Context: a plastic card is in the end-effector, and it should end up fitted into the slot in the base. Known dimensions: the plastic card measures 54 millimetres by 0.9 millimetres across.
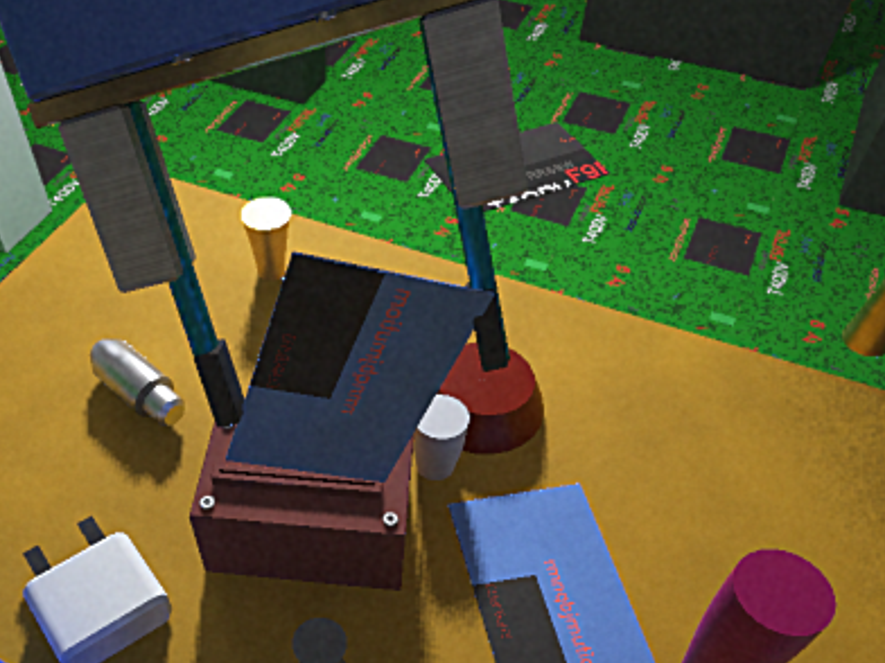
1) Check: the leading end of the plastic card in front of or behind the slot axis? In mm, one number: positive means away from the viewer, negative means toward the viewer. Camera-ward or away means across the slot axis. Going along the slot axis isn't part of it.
-7.3
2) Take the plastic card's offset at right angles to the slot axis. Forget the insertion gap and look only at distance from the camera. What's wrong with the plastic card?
Too close to the camera.
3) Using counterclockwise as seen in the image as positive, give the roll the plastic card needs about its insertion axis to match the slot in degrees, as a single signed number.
-9.6
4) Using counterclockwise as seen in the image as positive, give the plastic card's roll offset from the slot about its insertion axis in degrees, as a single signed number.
9.6
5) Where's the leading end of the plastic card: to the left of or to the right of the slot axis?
right
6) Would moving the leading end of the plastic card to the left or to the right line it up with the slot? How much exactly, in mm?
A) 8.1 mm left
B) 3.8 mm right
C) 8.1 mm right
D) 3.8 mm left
D
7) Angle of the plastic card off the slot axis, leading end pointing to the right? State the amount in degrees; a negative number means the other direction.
-18.1
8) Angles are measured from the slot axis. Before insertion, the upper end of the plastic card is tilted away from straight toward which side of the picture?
Right
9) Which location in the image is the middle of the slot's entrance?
(296, 477)
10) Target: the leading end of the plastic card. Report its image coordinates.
(306, 471)
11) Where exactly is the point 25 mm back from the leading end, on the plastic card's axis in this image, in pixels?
(328, 423)
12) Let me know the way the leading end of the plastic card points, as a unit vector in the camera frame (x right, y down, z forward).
[-0.28, 0.59, 0.75]
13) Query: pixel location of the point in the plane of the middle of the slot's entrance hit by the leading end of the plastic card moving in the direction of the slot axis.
(308, 494)
